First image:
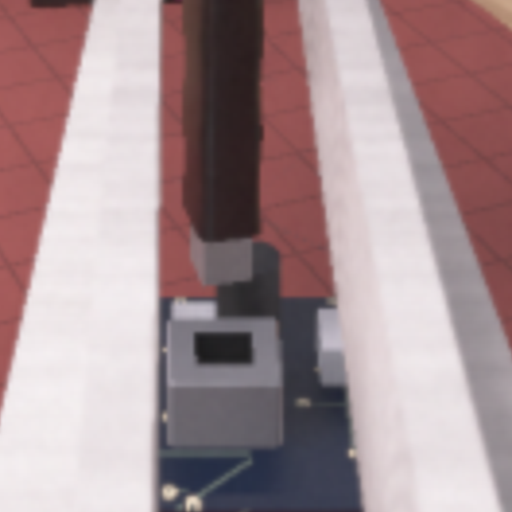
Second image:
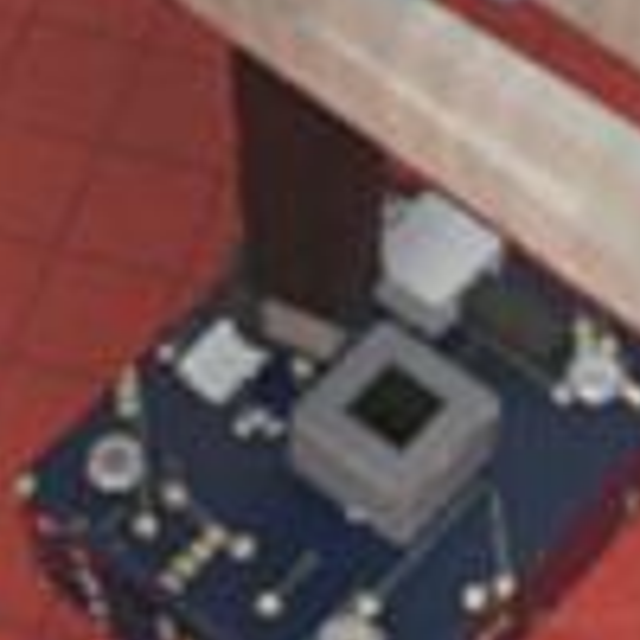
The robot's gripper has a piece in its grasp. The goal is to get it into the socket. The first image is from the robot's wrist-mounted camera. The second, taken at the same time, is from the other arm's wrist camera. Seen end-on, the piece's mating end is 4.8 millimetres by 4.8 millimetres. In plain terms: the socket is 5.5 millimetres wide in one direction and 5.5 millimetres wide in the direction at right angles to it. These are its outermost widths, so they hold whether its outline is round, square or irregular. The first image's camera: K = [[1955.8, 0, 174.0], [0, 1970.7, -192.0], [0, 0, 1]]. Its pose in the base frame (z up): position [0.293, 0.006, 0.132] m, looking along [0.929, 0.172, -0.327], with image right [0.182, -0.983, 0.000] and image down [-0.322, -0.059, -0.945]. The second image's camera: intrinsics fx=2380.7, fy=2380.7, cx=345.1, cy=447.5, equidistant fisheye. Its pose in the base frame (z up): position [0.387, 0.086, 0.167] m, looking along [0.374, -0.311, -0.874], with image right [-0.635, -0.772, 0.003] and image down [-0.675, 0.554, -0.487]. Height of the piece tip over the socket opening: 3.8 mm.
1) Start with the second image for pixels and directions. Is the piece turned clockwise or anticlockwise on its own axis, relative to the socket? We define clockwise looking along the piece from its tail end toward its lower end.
Anticlockwise
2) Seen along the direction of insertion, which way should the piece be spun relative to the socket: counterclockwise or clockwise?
It should be spun clockwise.
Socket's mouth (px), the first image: (223, 348)
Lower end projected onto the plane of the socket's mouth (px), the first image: (220, 304)
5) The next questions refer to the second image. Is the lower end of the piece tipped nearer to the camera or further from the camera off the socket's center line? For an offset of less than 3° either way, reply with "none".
none
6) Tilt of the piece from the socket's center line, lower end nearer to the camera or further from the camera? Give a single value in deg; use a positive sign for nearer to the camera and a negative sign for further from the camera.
0
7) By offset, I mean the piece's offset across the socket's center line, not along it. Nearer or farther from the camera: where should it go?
nearer
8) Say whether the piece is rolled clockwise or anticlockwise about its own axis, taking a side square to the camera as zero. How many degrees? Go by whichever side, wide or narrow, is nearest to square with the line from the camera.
27° clockwise
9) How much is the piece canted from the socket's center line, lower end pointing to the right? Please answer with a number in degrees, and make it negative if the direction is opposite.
0
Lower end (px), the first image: (220, 270)
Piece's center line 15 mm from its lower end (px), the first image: (221, 131)
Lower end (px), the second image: (314, 322)
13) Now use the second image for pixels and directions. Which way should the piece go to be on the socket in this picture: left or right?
right
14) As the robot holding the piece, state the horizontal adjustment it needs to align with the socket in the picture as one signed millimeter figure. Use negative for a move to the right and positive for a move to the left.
-5.7 mm
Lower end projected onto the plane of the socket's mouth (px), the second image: (314, 351)
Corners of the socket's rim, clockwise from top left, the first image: (194, 331), (252, 331), (254, 365), (195, 365)
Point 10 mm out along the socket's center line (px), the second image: (398, 329)
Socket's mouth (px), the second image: (395, 406)
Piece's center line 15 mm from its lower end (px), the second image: (312, 196)
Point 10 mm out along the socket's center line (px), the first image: (224, 255)
